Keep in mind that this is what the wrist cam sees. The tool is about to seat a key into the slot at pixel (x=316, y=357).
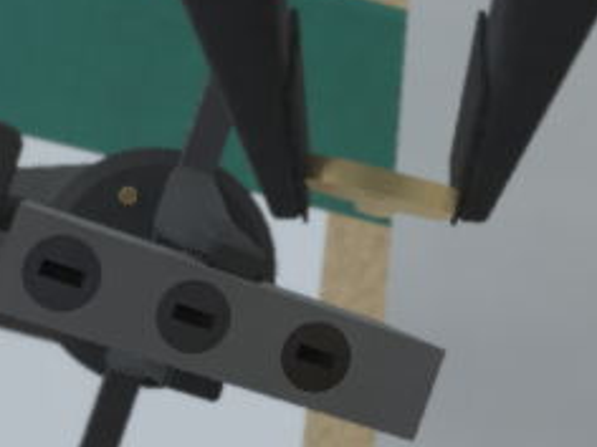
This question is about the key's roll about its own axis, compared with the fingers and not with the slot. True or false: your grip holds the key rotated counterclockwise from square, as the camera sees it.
False
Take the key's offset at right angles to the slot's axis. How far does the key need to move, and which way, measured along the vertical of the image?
28 mm toward the bottom
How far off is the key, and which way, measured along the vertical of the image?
28 mm toward the top
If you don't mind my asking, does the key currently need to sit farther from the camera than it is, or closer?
closer
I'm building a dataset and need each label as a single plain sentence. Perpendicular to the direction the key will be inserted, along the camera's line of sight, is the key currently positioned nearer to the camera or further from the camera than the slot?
It is positioned further from the camera.
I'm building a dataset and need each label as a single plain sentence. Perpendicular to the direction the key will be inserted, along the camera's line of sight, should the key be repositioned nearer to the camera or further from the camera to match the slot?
It should be repositioned nearer to the camera.
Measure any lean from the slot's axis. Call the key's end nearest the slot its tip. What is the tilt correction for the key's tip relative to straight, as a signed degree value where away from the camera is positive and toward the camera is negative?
-17°
